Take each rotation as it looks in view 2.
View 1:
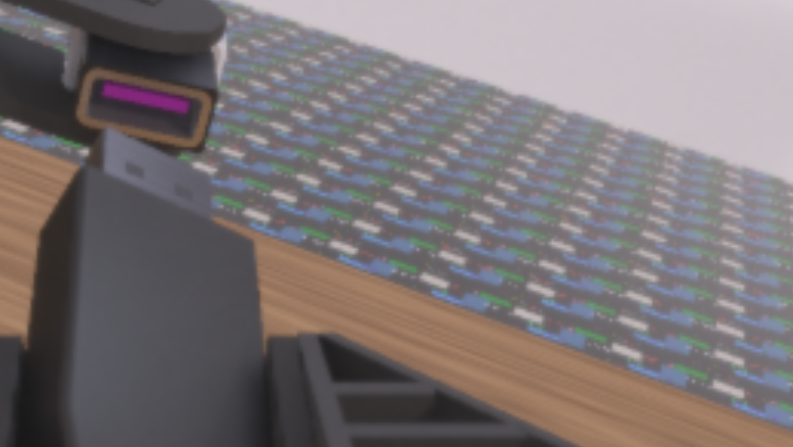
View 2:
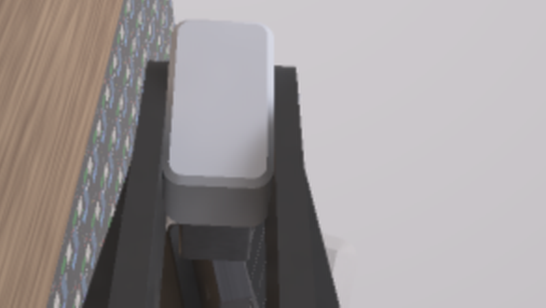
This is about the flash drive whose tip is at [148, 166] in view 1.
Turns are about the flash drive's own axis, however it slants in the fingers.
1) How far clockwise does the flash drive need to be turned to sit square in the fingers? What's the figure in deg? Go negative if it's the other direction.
28
